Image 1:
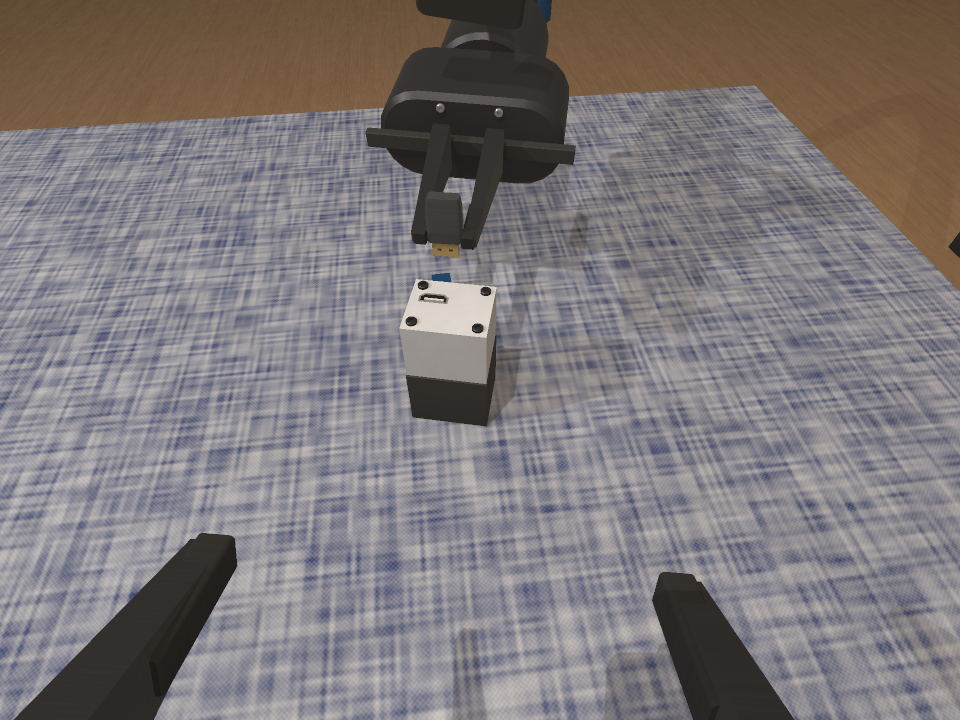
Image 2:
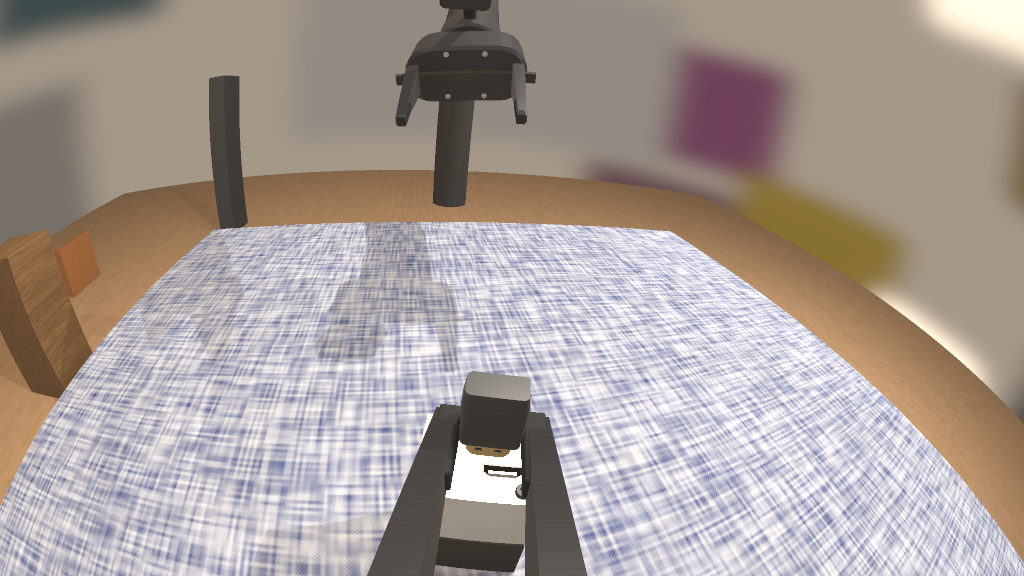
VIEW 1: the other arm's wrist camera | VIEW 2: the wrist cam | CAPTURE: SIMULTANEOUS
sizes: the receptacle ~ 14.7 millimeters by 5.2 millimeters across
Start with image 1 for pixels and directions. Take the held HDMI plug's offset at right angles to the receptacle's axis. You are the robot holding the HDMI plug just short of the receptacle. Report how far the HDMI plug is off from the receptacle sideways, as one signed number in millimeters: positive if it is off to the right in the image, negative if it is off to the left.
+9 mm
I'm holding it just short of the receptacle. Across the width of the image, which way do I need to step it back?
To the left.
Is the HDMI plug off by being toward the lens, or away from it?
Away from the lens, 7 mm.
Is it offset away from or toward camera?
Away
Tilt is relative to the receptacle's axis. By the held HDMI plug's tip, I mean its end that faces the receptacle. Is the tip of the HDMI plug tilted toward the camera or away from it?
toward
